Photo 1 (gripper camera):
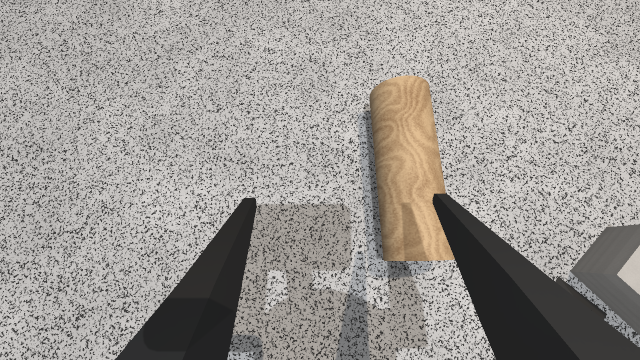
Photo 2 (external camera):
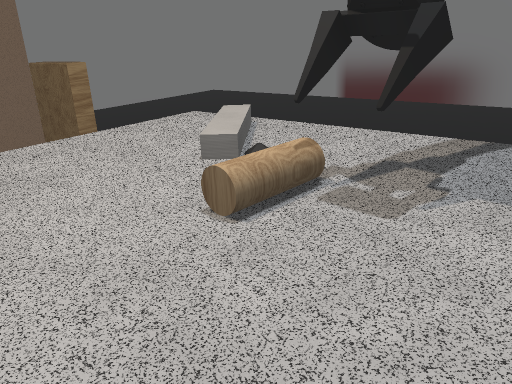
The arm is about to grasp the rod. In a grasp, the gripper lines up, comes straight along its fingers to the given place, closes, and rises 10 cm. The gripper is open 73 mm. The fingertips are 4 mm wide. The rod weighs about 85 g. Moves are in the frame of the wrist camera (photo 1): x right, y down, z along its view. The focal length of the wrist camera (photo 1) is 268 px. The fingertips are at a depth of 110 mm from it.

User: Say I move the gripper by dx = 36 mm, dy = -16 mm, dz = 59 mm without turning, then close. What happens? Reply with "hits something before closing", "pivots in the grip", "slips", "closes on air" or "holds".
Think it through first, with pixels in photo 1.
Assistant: Open fingertips: (335, 167) and (450, 165)
Their height above the table: 24 mm
Way in: clear.
The fingers overlap it by 27 mm from their tips.
Width at the pads: 39 mm
Once gripped, the pads press on it about 10° from head-on.
Weight: about 85 g
Center of mass: (407, 169)
The pads can hold that.
Answer: holds

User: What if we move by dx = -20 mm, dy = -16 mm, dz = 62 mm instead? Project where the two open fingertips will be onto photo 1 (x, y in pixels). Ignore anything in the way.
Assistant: (247, 167) and (360, 165)

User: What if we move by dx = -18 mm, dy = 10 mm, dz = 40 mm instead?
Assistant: (241, 213) and (371, 210)
